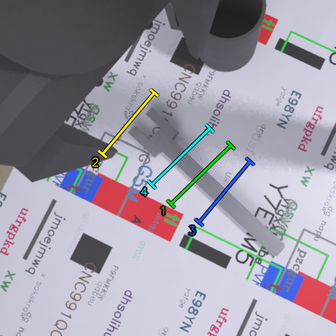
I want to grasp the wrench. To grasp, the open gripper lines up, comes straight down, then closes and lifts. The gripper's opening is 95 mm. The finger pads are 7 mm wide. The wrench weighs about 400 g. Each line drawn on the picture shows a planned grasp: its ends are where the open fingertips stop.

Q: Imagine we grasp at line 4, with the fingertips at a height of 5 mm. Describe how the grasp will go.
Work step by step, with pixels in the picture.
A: Open fingertips: (151, 184) and (209, 128)
Way in: clear.
The fingers overlap it by 6 mm from their tips.
Width at the pads: 18 mm
Once gripped, the pads press on it head-on.
Weight: about 400 g
Center of mass: (203, 178), 37 mm horizontally from the middle of where it's gripped
The pads can hold that.
Answer: It's held firmly, and lifts cleanly.
